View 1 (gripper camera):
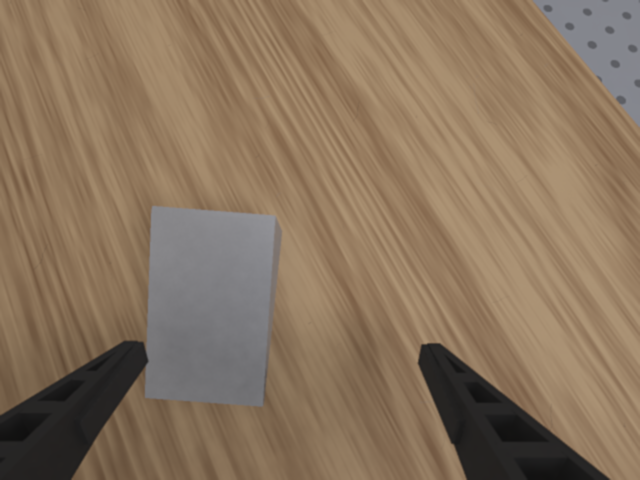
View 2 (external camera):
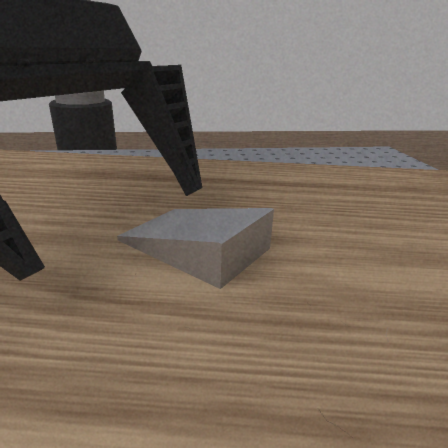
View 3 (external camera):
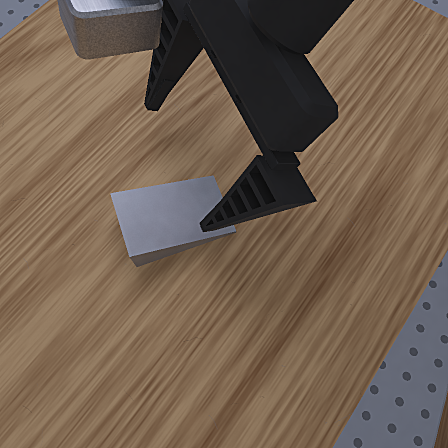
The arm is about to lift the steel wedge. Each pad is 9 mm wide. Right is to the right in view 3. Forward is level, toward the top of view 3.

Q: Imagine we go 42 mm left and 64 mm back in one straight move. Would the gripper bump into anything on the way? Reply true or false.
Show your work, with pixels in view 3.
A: Path of the gripper's tip: (177, 163) to (109, 248)
Height above the table: 22 mm to 22 mm
Nothing is in the way.
Answer: false
